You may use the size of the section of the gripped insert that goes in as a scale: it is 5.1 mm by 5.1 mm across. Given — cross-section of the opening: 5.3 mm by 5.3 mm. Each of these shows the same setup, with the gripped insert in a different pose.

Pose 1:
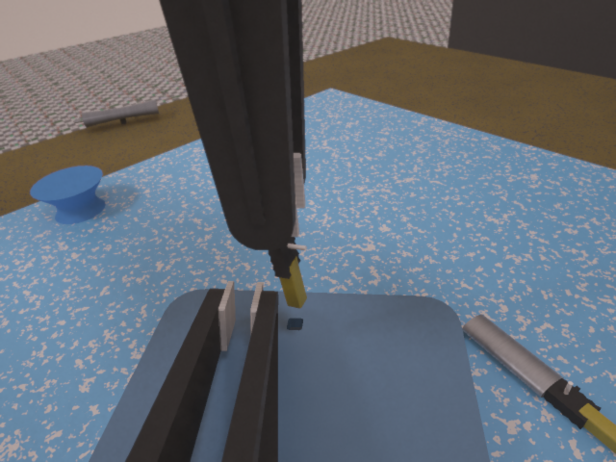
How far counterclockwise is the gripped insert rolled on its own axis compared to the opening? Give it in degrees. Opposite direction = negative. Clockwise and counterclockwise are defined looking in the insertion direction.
-17
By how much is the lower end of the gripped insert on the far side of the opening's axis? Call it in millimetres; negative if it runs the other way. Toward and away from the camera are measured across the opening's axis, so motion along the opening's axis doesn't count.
-6.3
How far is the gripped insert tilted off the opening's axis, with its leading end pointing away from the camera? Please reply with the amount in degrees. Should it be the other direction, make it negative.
-2
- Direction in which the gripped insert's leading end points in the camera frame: [0.18, 0.80, 0.57]
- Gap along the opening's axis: 17.0 mm

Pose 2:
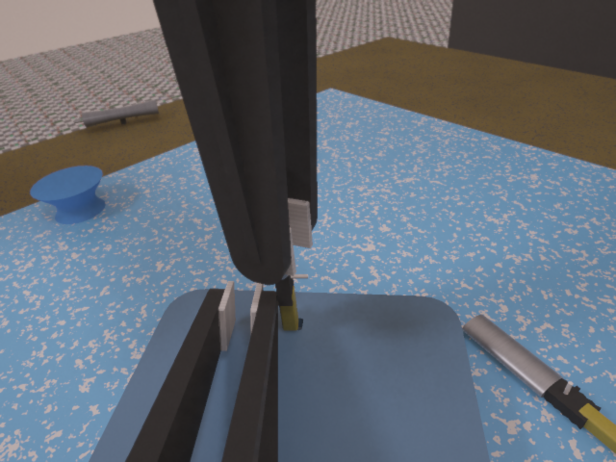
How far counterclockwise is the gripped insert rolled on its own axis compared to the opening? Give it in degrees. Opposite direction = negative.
4
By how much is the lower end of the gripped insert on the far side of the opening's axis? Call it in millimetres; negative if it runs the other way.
-1.1
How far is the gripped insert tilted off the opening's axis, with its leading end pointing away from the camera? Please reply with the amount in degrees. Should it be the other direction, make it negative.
0
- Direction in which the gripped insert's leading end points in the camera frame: [0.07, 0.80, 0.60]
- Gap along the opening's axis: 1.1 mm

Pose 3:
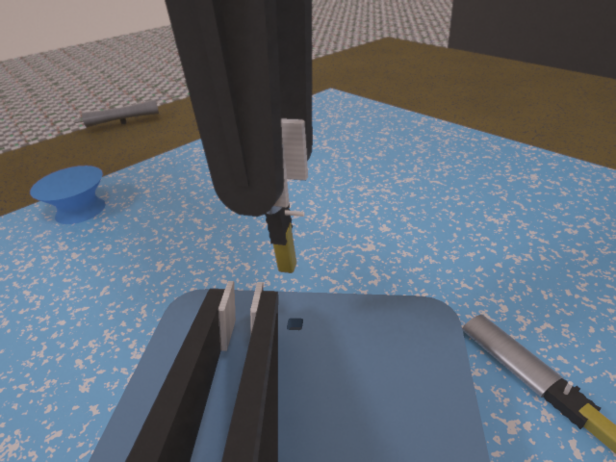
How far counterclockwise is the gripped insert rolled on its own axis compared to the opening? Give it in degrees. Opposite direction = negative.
-7
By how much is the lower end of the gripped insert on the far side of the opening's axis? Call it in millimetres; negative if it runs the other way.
1.2
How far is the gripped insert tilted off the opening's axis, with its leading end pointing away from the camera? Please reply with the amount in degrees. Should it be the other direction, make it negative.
5
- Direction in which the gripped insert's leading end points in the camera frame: [0.09, 0.73, 0.67]
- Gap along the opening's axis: 24.9 mm

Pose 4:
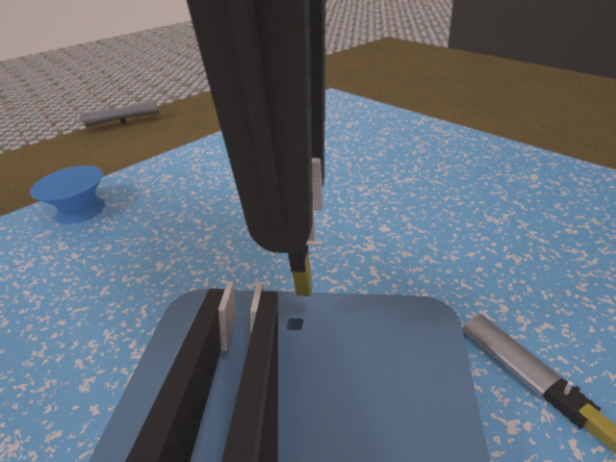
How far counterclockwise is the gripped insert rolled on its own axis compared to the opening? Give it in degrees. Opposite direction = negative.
-3
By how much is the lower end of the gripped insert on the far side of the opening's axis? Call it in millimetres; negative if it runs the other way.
2.5
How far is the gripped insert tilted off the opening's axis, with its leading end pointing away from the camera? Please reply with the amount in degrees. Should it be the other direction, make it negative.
6
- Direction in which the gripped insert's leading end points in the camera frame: [0.09, 0.73, 0.68]
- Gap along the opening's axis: 12.8 mm

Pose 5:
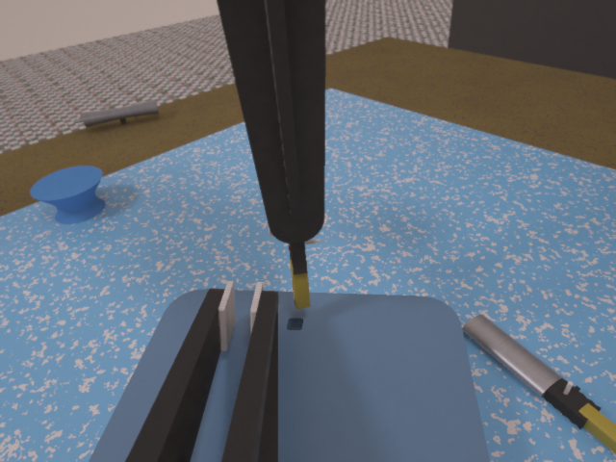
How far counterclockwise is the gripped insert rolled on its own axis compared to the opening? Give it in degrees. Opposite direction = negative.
18
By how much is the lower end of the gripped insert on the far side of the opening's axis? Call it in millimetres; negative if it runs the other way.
1.6
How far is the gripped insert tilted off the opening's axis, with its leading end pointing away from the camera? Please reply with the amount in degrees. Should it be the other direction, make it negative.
-14
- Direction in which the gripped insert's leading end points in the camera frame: [0.08, 0.92, 0.38]
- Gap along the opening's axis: 7.3 mm

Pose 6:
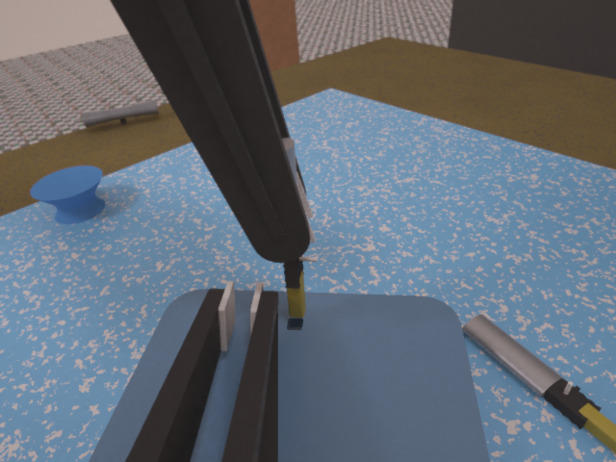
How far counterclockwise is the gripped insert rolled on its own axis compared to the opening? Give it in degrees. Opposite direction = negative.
-3
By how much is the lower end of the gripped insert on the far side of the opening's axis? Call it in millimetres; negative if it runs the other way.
0.8
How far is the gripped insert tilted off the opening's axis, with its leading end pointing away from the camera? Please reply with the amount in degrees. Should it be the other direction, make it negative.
-5
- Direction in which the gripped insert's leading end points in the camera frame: [0.05, 0.85, 0.52]
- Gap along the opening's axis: 4.5 mm

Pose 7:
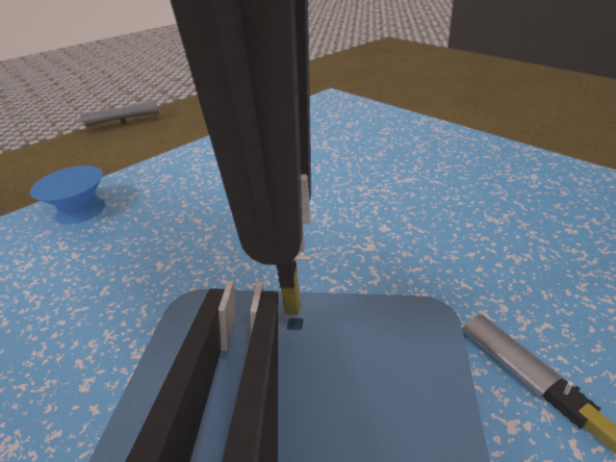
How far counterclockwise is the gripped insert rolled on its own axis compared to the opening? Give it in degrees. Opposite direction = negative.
0
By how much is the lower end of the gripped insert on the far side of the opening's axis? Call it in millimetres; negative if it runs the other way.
0.0
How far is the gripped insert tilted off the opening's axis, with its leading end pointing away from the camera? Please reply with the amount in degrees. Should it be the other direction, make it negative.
0
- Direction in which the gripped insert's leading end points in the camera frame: [0.07, 0.80, 0.60]
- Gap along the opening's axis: 7.4 mm

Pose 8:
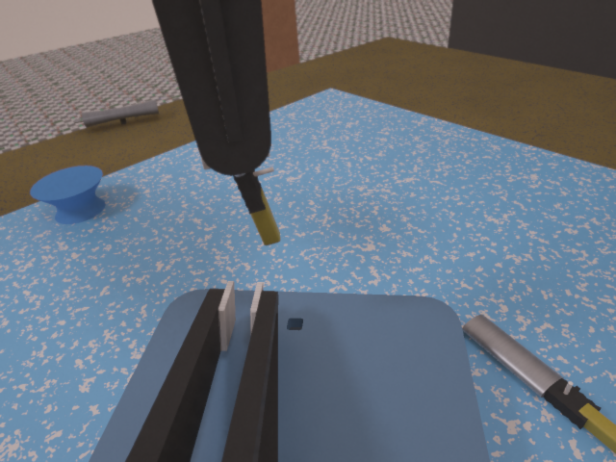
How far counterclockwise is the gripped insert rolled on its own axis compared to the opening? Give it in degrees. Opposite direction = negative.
13
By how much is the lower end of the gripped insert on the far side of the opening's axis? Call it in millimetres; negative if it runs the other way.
1.0
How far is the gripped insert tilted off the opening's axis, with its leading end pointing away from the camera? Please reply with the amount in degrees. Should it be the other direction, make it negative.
3
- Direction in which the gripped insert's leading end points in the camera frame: [0.25, 0.73, 0.64]
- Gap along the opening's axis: 36.8 mm
